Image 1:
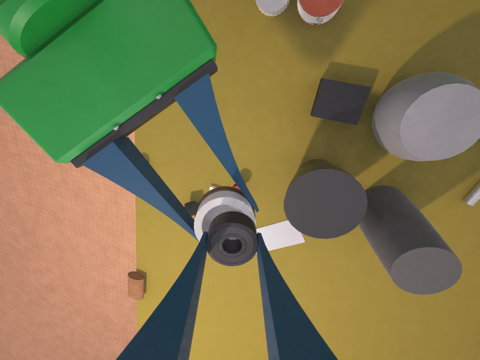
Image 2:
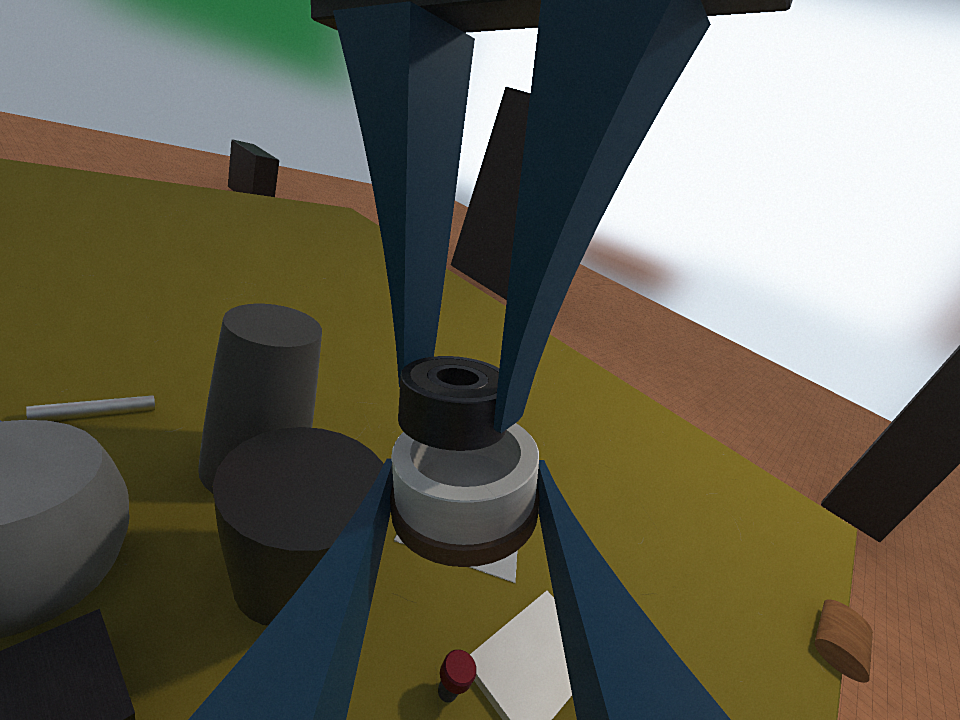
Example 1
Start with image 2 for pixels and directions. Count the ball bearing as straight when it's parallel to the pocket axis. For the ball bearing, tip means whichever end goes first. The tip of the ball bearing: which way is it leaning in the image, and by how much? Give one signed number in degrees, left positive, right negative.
6°
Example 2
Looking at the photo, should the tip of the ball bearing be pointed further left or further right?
It should be pointed further right.
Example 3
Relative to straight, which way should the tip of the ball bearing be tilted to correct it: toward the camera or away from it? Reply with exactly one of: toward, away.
away
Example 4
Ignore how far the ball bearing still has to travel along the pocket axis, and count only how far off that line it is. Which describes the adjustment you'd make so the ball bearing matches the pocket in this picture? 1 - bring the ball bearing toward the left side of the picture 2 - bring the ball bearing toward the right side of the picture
2
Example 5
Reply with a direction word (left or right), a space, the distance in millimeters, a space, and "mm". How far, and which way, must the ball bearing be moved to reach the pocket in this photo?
right 4 mm
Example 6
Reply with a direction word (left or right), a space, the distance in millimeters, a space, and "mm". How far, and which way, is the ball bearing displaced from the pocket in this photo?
left 4 mm
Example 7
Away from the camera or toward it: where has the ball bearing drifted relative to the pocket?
Away from it
